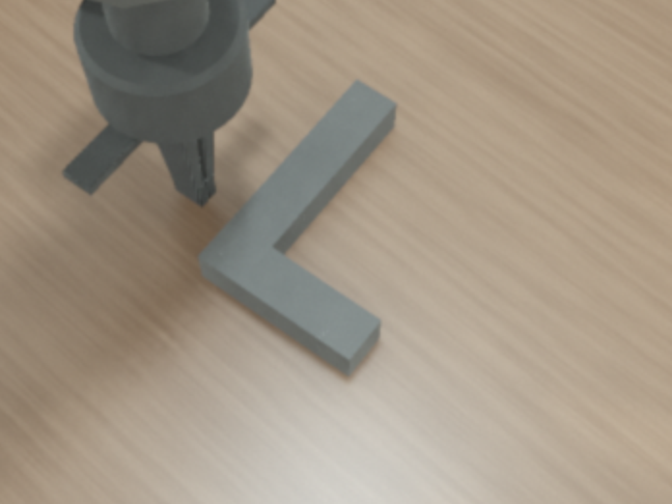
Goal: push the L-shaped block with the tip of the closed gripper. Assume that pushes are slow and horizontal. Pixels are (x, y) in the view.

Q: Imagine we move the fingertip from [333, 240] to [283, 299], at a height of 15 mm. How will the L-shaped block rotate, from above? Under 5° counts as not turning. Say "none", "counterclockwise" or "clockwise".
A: clockwise
